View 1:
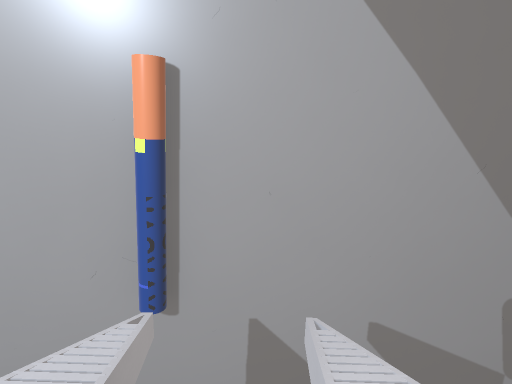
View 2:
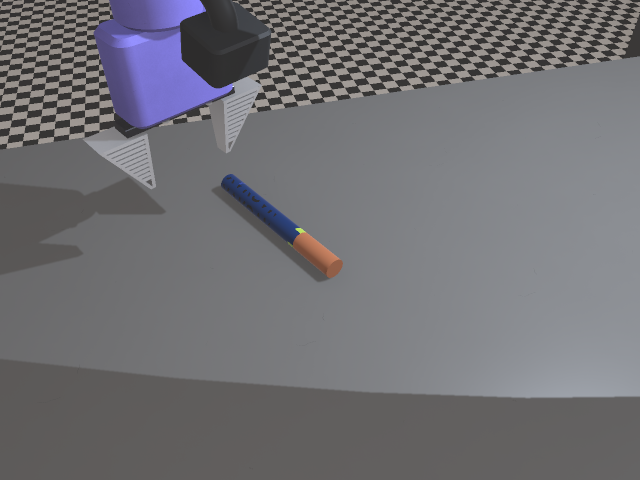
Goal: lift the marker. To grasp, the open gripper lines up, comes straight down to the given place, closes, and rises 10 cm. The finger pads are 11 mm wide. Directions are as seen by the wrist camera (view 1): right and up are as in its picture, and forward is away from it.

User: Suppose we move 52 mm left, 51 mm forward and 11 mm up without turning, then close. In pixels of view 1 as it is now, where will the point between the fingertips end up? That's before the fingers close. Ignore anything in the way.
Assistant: [144, 269]

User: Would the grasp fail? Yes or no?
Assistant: Yes

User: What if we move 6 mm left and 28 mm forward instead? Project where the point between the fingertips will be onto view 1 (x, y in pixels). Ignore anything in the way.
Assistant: [220, 303]

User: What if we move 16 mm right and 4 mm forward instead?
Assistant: [268, 322]

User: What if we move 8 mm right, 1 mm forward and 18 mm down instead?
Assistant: [248, 370]
